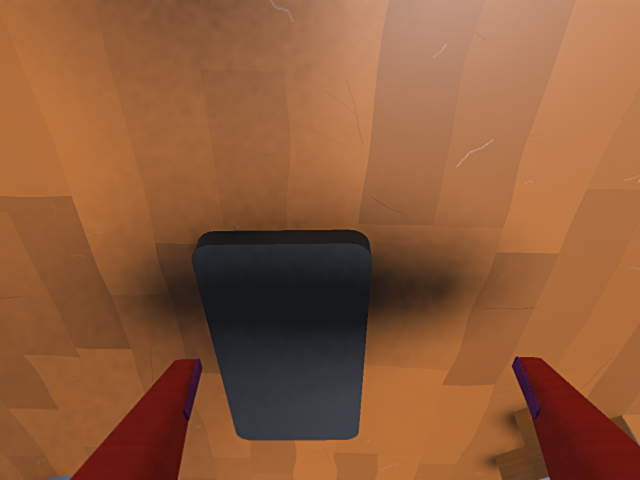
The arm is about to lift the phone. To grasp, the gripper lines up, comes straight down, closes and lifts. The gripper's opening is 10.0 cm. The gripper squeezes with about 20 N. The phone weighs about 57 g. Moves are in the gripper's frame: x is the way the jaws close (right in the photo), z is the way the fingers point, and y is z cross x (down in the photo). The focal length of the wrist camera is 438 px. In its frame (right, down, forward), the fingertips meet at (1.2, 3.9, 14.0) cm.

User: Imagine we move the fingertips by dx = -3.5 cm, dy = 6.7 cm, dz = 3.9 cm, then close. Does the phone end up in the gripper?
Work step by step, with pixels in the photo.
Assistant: Open fingertips: (172, 380) and (377, 379)
Their height above the table: 0.2 cm
Way in: clear.
The fingers overlap it by 0.6 cm from their tips.
Width at the pads: 6.5 cm
Once gripped, the pads press on it about 5° from head-on.
Weight: about 57 g
Center of mass: (291, 355), 2.1 cm horizontally from the middle of where it's gripped
The pads can hold that.
Answer: Yes
